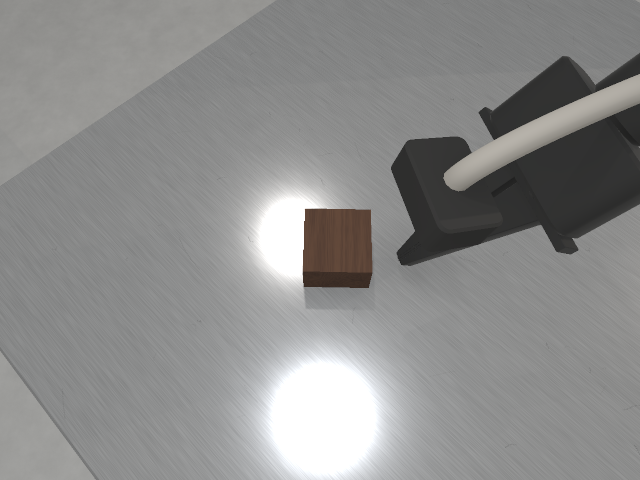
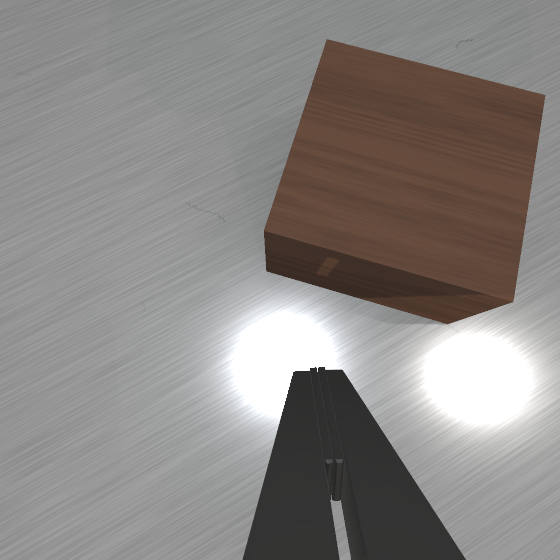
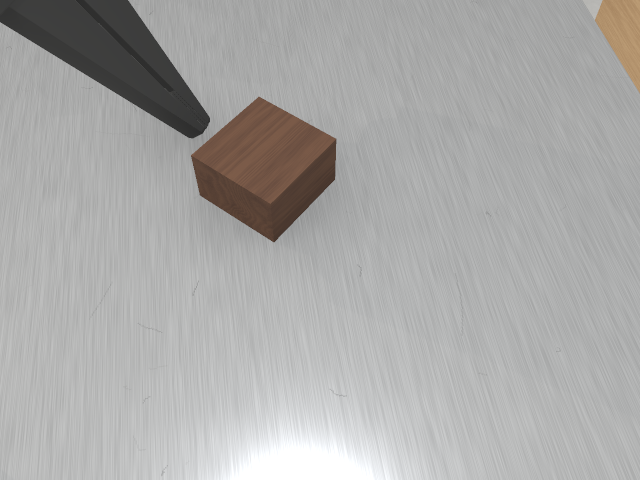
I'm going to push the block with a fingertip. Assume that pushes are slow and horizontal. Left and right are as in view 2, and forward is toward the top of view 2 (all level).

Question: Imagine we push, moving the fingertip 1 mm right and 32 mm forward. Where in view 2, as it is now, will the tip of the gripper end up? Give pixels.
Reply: (318, 251)

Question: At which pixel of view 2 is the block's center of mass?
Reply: (391, 192)

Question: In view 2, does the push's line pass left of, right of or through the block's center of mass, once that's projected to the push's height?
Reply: Left of it

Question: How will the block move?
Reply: It slides, and turns clockwise by about 10° (seen from above).
